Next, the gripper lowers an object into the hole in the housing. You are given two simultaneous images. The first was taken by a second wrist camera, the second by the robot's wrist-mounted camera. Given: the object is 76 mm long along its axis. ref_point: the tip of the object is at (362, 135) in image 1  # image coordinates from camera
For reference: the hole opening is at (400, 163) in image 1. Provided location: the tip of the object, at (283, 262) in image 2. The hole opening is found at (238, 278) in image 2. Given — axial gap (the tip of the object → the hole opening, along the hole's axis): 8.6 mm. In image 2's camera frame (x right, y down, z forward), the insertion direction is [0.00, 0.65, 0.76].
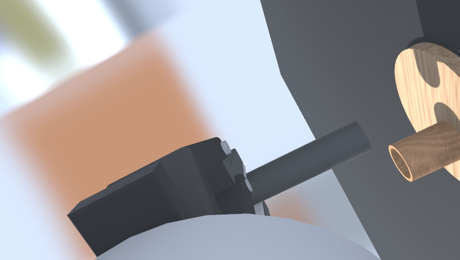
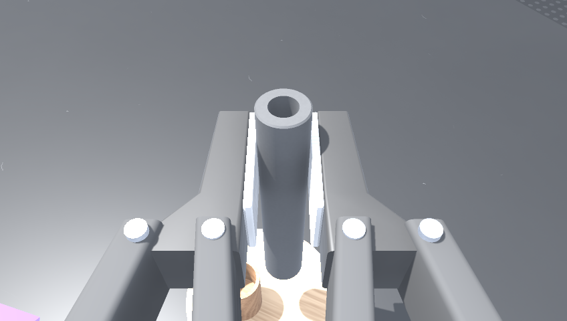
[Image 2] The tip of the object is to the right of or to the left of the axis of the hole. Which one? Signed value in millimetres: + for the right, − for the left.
+17.2

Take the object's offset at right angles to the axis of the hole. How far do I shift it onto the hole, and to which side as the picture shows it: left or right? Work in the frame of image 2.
17.2 mm to the left

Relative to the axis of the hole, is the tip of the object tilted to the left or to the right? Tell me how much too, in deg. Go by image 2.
0 degrees

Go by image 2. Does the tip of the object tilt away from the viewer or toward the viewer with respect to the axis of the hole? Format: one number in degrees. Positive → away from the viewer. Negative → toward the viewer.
0

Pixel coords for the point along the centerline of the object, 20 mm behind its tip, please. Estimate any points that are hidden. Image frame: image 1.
(316, 157)

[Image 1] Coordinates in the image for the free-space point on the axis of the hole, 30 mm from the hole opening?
(331, 194)

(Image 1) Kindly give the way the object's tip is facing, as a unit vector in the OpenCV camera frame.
[0.88, -0.45, -0.13]

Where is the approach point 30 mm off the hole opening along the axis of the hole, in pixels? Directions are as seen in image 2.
(230, 237)

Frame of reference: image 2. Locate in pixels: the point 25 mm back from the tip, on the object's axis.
(283, 226)

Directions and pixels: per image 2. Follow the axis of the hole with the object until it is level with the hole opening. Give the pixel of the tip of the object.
(283, 273)

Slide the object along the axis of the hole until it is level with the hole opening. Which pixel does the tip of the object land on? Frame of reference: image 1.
(382, 125)
